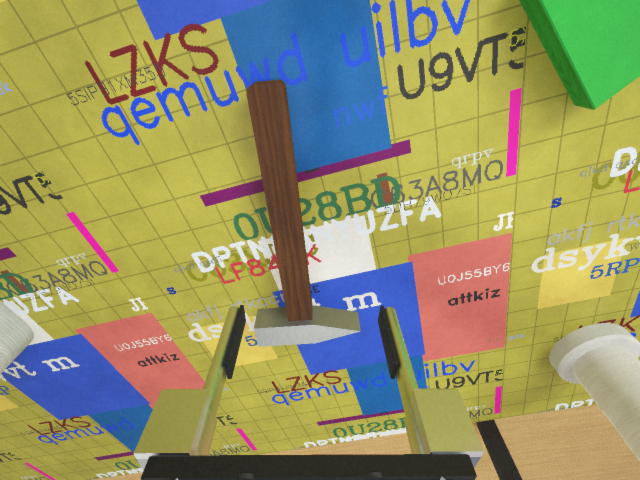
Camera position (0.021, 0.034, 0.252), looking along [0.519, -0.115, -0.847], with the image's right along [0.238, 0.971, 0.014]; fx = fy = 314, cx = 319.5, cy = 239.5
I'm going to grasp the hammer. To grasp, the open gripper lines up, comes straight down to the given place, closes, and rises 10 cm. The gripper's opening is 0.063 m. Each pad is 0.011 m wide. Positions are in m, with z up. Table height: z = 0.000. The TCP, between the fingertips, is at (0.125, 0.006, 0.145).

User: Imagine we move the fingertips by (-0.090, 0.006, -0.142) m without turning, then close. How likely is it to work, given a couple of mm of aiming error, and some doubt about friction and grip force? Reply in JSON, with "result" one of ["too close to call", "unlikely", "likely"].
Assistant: {"result": "unlikely"}

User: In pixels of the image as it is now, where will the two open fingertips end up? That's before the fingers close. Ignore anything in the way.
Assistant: (244, 73) and (334, 75)

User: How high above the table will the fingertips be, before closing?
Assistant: 0.003 m

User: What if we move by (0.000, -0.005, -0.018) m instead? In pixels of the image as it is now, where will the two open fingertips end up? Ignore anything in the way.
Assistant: (242, 289) and (362, 289)

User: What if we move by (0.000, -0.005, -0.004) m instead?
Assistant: (236, 309) and (367, 309)

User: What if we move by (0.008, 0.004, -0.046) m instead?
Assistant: (270, 266) and (374, 266)

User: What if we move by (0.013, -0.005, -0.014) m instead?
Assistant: (249, 312) and (368, 312)

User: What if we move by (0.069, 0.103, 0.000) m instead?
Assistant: (468, 366) and (581, 367)

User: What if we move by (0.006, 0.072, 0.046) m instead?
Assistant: (433, 387) and (620, 387)

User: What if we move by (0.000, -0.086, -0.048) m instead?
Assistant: (131, 281) and (231, 282)
